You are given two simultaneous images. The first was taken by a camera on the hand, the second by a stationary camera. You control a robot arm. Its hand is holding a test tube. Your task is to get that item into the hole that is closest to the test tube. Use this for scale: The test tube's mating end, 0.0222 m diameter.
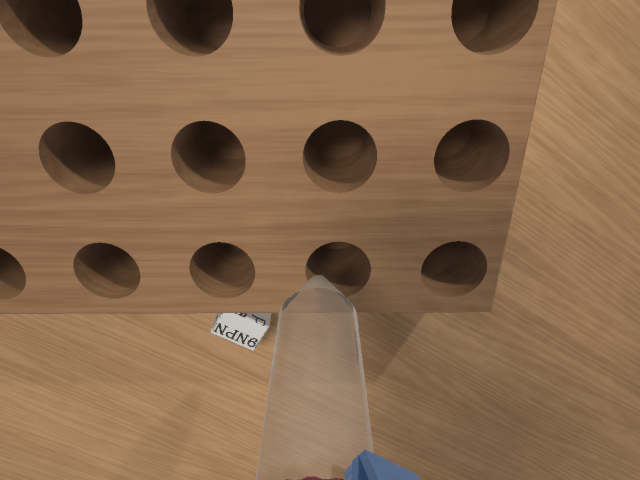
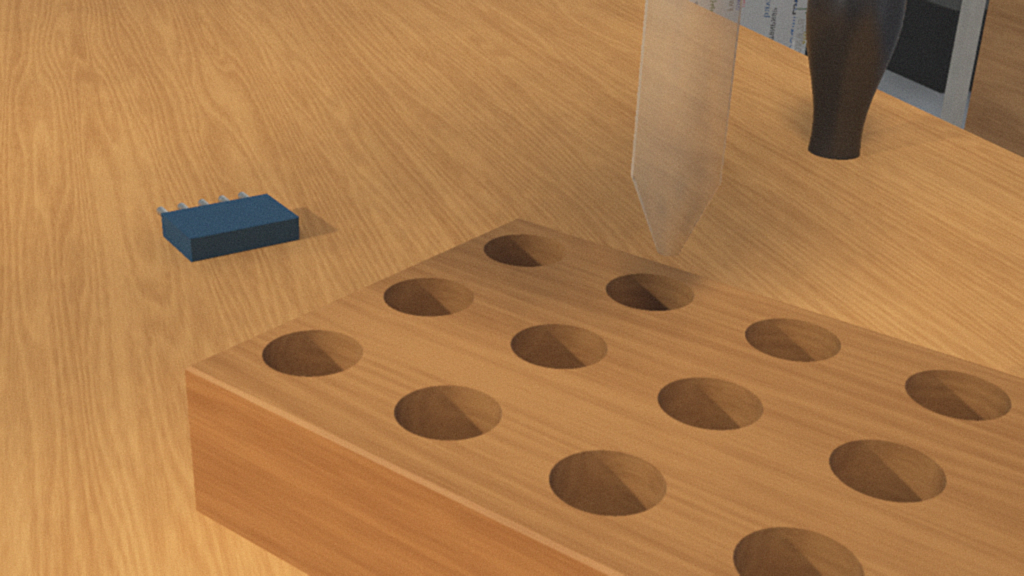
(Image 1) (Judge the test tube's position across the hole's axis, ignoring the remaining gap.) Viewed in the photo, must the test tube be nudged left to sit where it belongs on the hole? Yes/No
No
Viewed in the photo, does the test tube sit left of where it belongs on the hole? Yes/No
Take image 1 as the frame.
Yes
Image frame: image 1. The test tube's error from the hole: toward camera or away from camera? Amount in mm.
Toward camera, 5 mm.
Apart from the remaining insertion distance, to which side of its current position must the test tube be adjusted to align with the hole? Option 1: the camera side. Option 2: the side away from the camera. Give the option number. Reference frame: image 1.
2
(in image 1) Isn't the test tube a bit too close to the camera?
Yes
